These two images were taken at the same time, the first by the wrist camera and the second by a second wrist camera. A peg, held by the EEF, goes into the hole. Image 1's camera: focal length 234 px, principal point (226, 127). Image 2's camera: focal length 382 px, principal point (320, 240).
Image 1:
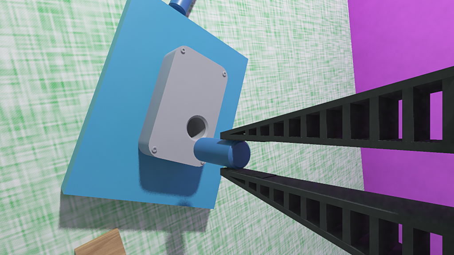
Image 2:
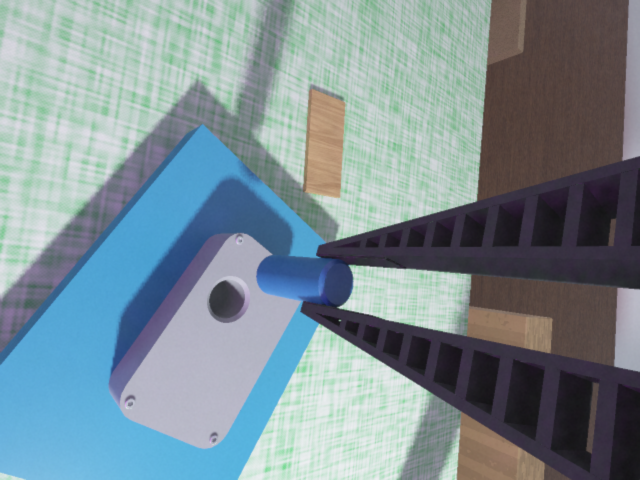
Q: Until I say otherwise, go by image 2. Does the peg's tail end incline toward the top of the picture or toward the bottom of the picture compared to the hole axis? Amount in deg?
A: 0°
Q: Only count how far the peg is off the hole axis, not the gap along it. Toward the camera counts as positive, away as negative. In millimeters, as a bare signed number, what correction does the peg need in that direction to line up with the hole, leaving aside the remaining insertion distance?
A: 8.6
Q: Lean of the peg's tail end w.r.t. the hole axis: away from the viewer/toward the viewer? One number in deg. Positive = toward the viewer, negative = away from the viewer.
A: -2
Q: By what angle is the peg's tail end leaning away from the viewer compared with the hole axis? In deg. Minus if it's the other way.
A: 2
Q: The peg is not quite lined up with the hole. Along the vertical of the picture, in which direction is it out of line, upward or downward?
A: Upward
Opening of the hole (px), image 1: (197, 128)
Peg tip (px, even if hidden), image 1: (203, 149)
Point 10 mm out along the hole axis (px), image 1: (204, 128)
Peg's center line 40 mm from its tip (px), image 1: (235, 153)
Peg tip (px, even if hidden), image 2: (271, 274)
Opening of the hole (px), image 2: (229, 299)
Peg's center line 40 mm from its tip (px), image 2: (329, 282)
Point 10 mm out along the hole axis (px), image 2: (239, 302)
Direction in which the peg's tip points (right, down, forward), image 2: [-0.66, -0.01, 0.75]
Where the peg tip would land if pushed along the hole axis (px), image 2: (251, 271)
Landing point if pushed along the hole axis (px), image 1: (190, 147)
